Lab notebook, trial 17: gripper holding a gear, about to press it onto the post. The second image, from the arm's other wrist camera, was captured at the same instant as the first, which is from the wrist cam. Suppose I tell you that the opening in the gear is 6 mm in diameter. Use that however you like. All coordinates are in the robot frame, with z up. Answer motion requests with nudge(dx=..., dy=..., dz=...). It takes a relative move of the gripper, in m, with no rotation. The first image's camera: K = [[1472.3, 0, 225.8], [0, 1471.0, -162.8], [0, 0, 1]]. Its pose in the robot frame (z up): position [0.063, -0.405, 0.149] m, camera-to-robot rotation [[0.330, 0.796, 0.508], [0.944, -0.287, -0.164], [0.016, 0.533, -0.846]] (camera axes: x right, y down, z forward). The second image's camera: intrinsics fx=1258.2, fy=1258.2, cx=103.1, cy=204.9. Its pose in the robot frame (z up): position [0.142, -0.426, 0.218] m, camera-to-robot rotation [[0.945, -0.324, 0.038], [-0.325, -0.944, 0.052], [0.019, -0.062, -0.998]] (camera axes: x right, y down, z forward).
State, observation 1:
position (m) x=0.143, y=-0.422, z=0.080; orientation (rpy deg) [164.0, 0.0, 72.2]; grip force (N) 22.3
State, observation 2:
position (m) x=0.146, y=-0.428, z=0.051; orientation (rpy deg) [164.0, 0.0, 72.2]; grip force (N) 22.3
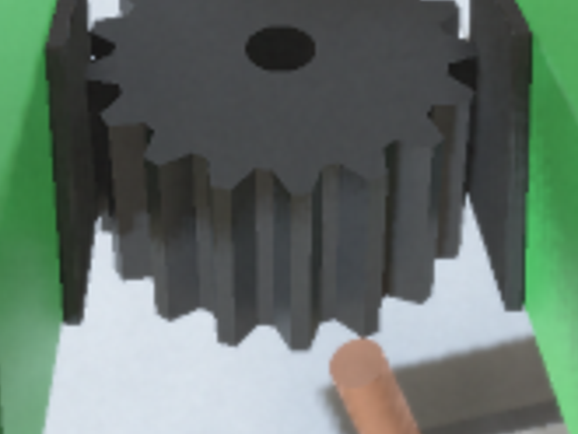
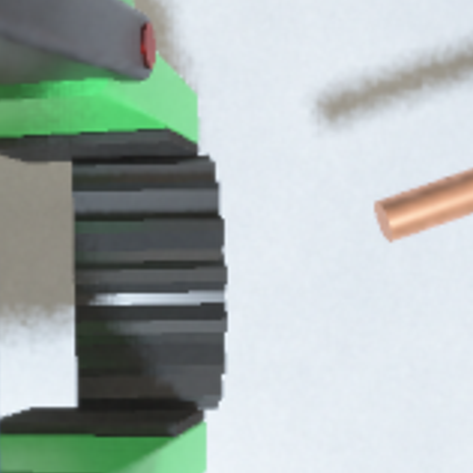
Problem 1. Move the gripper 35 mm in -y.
nudge(dx=0.000, dy=-0.035, dz=0.000)

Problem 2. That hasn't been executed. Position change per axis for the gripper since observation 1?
x=0.003, y=-0.006, z=-0.029

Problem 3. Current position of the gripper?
x=0.146, y=-0.428, z=0.051
